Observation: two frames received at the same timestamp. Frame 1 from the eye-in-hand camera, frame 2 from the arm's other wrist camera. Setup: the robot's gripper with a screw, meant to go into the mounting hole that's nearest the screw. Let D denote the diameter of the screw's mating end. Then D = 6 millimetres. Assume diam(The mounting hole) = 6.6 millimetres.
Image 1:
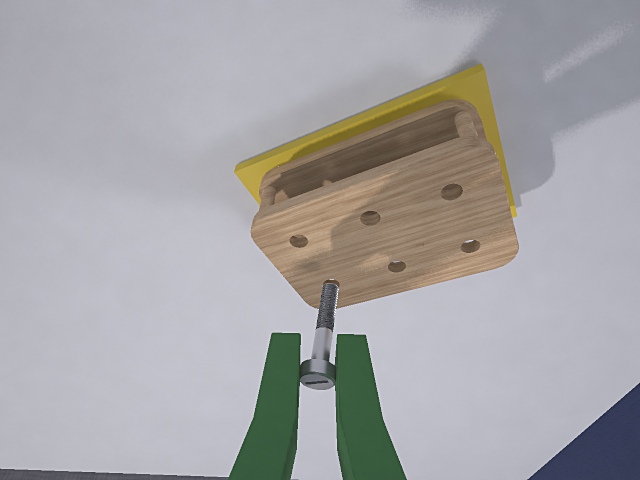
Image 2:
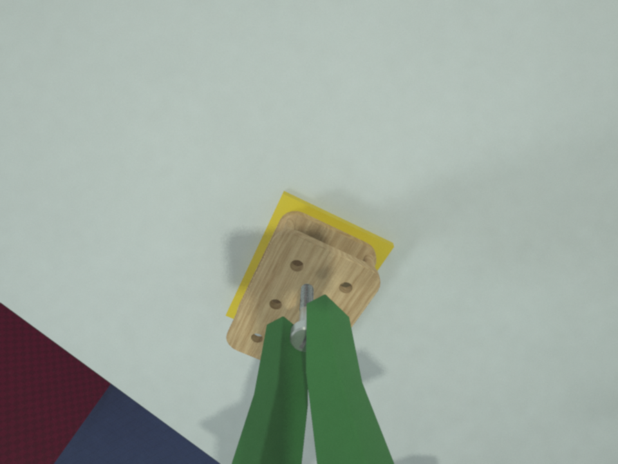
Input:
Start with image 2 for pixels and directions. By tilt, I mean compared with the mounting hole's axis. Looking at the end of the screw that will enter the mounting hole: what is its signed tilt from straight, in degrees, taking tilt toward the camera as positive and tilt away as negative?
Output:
-5°
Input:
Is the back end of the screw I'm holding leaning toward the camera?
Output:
Yes.
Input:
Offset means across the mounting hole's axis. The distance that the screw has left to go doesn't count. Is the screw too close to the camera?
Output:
No.
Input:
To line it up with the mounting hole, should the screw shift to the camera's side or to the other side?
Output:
the camera's side
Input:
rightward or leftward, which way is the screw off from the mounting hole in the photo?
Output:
rightward
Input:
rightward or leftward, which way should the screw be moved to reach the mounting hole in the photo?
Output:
leftward
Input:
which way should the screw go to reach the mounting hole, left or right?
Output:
left
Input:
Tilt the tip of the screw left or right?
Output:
Right
